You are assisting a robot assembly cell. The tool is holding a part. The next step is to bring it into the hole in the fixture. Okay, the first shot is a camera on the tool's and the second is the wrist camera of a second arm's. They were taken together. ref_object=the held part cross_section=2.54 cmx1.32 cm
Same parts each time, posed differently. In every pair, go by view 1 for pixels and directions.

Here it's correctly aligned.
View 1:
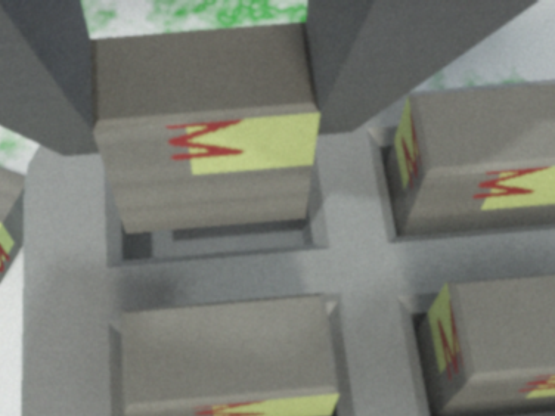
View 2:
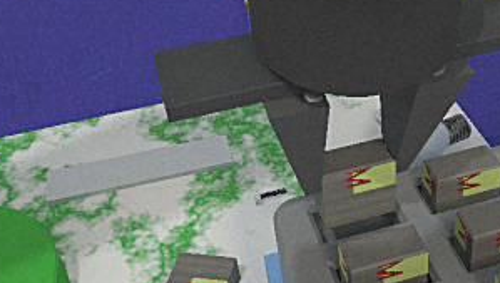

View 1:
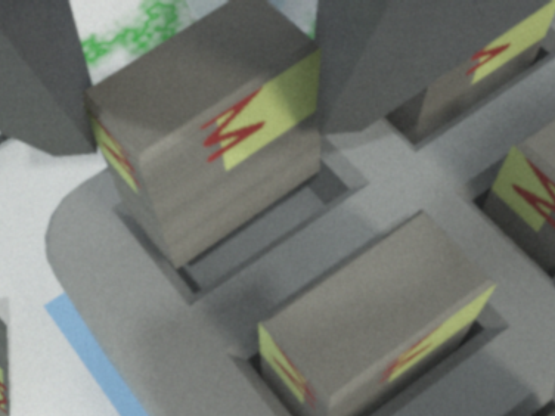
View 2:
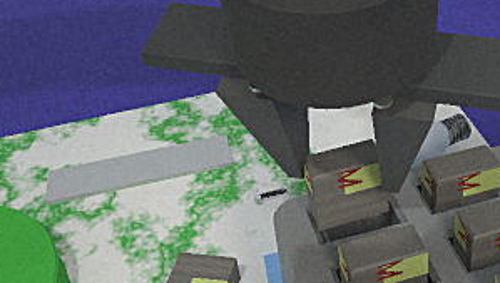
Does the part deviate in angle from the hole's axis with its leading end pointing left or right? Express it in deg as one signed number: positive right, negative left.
2
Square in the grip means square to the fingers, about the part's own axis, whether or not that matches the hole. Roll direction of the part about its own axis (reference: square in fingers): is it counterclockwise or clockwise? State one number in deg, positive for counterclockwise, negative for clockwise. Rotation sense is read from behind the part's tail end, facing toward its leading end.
32
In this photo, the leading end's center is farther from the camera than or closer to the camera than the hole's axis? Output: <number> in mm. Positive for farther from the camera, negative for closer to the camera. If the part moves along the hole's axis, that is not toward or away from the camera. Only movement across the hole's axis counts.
0
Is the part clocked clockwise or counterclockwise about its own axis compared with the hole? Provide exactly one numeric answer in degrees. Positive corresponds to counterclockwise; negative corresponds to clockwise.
1
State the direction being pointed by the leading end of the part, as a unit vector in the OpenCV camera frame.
[0.09, 0.38, 0.92]
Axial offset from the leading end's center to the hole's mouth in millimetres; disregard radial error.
1 mm

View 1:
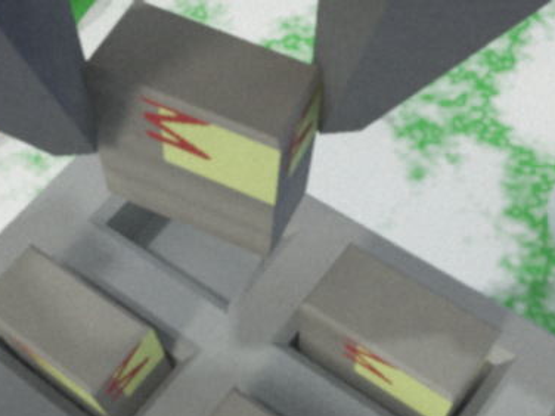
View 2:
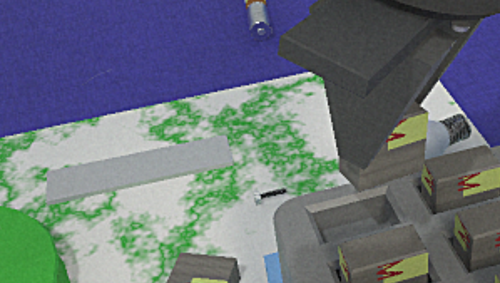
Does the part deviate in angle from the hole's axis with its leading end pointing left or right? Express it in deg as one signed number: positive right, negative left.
-6
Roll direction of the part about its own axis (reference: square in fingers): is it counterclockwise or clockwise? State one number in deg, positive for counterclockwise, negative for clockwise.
-31
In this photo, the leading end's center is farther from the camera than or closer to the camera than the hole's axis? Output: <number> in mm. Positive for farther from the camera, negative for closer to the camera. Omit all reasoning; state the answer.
-9
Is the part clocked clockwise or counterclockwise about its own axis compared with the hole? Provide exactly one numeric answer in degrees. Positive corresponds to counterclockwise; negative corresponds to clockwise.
12
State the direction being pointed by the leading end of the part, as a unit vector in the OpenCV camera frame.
[-0.02, 0.40, 0.92]
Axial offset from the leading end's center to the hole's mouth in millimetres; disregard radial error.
19 mm

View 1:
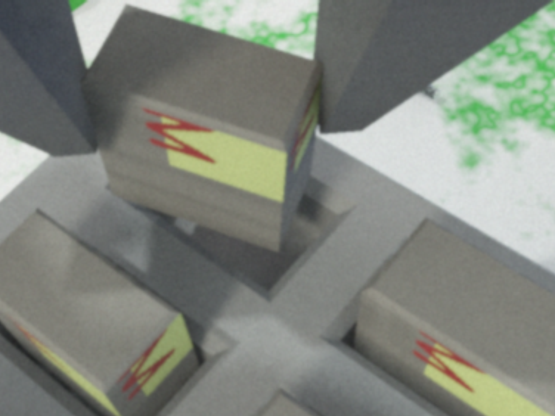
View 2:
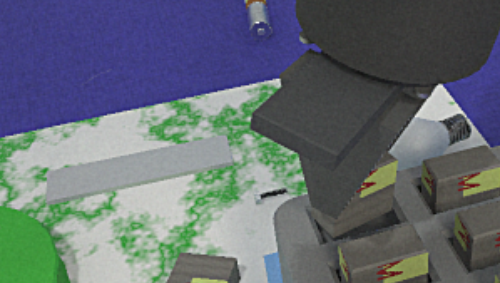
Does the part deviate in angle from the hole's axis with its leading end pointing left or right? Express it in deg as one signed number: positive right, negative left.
-4
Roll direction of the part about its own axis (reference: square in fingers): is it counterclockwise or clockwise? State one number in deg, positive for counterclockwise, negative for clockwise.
-27
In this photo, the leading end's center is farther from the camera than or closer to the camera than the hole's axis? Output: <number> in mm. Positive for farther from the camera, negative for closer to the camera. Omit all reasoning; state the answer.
1
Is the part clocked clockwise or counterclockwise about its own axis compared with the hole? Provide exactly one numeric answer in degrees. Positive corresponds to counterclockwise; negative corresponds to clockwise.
18
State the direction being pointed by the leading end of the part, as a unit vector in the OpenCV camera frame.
[0.01, 0.34, 0.94]
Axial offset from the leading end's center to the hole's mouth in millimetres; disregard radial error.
1 mm

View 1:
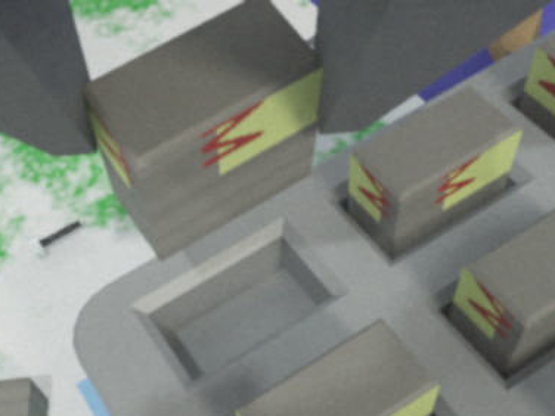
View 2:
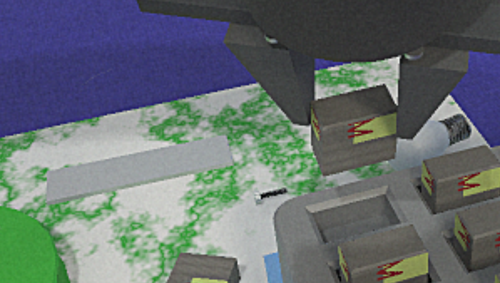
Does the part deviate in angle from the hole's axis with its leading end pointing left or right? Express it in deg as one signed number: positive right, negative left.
-4
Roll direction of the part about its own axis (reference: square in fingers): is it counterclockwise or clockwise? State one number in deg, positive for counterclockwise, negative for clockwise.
28
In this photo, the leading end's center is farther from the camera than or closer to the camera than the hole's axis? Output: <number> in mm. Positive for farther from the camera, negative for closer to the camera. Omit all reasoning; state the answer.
5
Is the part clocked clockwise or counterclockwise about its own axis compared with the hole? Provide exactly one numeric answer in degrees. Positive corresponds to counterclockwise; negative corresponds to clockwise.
0
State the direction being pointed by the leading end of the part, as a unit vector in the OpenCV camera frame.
[0.01, 0.32, 0.95]
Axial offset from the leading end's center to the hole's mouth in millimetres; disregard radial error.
23 mm

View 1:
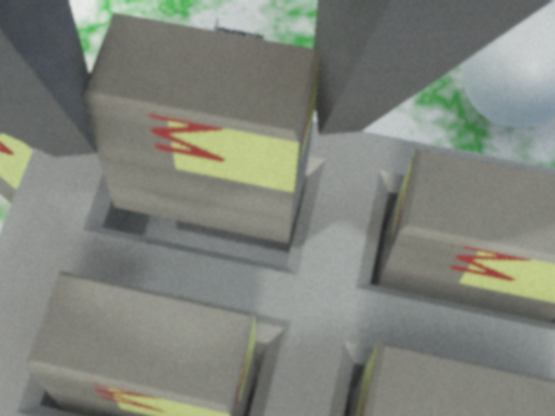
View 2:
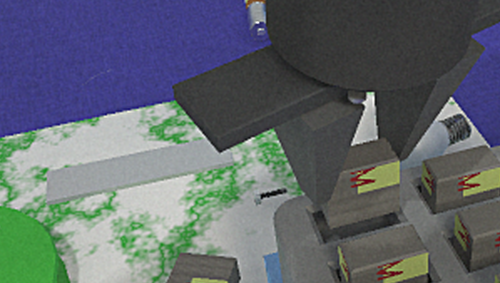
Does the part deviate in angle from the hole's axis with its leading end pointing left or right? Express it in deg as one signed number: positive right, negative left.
0
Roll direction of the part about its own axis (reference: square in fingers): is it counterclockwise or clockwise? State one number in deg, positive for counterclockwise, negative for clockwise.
-19
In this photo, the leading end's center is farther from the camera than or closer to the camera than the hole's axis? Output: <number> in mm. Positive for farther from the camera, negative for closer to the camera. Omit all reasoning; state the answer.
-1
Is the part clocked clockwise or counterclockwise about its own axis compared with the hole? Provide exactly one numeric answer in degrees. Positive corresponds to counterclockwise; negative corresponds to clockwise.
0
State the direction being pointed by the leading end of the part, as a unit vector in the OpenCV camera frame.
[0.01, 0.34, 0.94]
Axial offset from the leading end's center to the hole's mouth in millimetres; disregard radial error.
3 mm
